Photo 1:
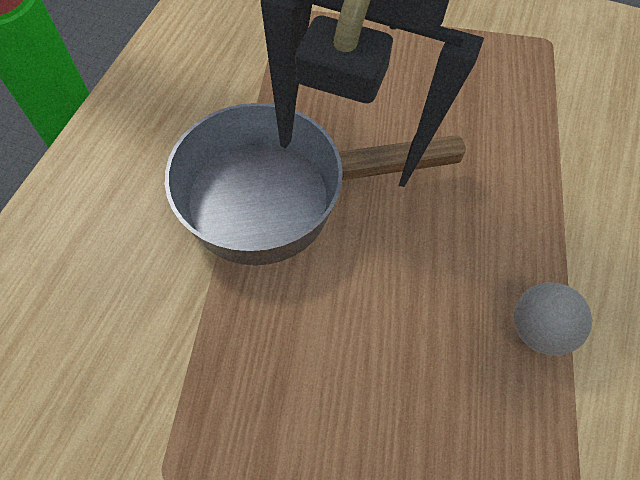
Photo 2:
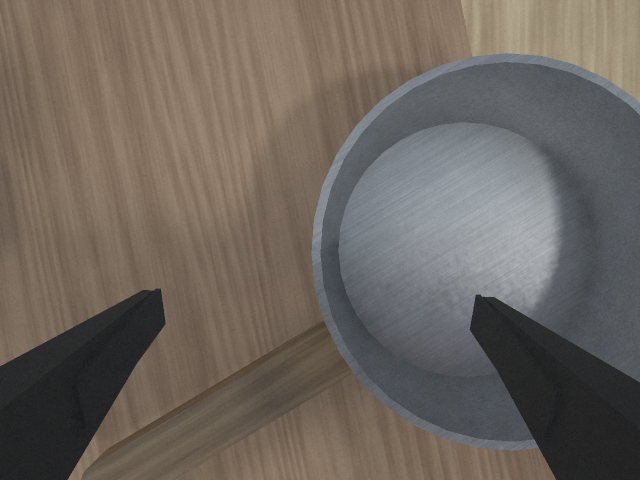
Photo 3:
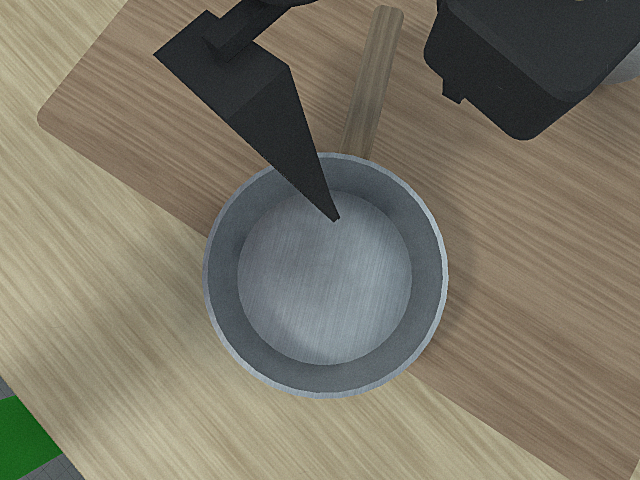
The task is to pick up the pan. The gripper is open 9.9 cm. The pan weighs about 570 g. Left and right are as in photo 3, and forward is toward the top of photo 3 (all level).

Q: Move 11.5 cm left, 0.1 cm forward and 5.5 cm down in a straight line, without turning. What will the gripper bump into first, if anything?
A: The pan
